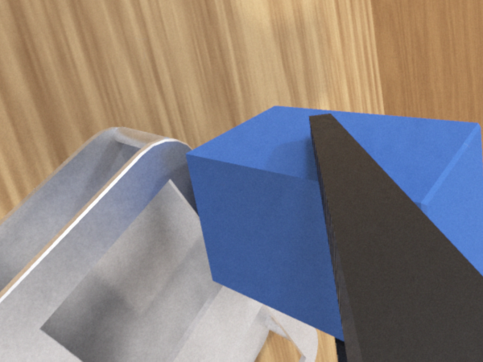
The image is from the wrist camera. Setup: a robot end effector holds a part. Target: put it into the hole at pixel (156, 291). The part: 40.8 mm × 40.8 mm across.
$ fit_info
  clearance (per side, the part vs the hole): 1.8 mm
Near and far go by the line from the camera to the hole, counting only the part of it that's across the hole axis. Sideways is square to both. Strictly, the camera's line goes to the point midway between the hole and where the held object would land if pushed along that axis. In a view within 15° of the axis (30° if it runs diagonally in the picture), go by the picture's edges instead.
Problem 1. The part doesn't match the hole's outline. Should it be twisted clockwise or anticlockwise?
anticlockwise

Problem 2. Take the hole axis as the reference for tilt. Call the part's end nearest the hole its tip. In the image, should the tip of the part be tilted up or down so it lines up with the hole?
up

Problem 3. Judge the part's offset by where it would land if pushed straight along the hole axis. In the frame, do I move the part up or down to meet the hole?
down

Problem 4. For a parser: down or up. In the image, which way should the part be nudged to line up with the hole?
down

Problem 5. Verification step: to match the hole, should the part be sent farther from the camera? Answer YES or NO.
NO
